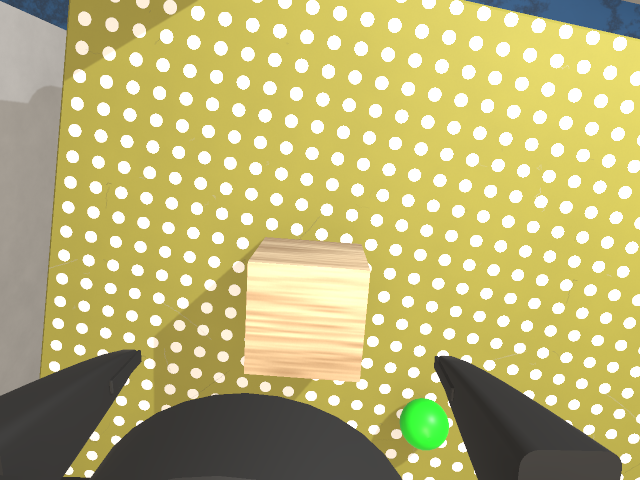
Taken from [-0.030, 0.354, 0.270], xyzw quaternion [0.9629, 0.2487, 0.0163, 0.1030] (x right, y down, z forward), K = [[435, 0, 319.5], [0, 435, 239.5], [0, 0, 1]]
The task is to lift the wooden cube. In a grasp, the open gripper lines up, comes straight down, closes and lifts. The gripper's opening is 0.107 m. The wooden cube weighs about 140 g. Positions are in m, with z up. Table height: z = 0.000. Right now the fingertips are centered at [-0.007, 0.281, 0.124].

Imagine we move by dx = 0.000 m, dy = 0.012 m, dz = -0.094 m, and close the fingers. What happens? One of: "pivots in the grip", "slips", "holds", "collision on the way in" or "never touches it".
holds

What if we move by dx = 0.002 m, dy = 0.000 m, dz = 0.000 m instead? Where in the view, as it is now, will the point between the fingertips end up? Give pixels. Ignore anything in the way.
[291, 360]

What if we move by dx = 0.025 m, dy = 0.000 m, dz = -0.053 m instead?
[342, 330]

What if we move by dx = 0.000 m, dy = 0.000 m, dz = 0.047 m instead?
[270, 444]

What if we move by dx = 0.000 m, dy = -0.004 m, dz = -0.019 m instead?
[286, 344]

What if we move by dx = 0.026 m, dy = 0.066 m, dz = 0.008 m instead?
[450, 241]

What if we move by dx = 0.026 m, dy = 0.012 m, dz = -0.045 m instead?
[357, 317]

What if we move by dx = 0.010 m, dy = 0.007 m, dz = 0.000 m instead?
[320, 355]
